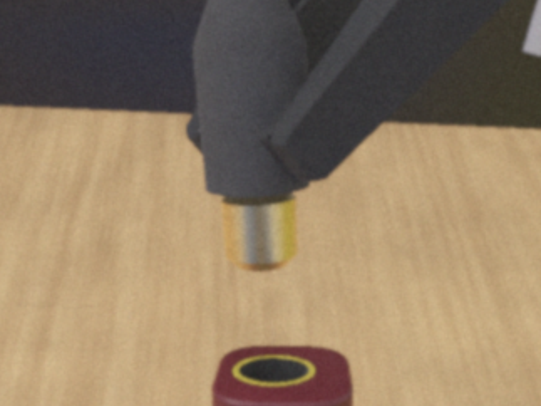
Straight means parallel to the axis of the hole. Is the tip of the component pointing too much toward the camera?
No
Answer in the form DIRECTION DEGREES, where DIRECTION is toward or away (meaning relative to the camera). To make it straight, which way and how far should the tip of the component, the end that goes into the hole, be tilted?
toward 3
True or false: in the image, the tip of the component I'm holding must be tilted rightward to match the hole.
False
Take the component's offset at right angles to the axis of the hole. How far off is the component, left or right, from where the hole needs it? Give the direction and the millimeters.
2.0 mm left
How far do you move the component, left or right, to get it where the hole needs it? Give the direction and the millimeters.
2.0 mm right
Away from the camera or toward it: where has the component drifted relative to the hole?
Away from it
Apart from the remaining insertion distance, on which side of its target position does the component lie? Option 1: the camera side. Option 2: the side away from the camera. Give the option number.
2
